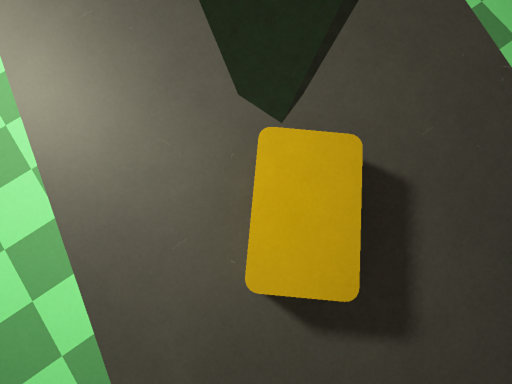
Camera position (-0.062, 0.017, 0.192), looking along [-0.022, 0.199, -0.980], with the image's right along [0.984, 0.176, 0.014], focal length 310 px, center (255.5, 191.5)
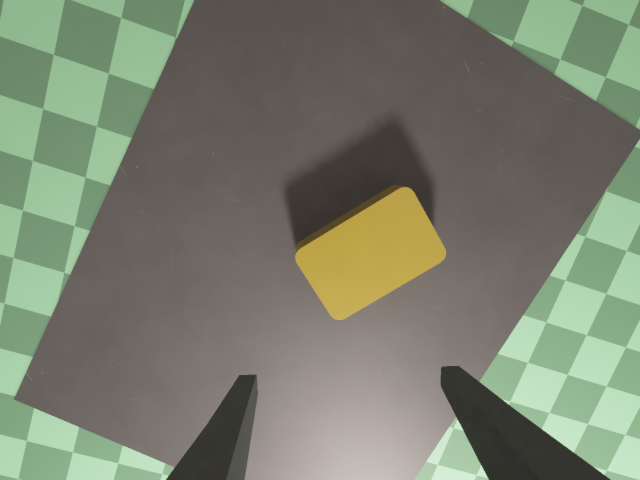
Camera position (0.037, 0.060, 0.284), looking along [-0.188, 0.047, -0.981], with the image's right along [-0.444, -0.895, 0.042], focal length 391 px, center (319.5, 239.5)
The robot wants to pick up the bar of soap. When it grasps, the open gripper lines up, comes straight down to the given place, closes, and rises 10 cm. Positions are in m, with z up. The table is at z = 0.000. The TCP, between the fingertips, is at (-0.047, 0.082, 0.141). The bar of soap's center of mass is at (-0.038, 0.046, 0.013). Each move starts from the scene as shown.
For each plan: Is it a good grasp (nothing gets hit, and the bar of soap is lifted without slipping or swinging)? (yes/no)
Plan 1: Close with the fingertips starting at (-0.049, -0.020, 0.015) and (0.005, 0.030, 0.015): no
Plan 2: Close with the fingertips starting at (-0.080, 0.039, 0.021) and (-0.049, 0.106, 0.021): no
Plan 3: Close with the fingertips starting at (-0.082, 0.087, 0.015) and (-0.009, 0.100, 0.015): no
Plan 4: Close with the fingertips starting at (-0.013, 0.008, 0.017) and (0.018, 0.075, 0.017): no
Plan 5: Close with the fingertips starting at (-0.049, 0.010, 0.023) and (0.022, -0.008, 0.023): no
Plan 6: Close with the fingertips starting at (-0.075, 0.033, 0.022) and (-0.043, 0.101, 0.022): no
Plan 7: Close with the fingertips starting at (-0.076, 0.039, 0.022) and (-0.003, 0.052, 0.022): yes
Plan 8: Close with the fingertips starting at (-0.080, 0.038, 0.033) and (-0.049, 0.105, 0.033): no
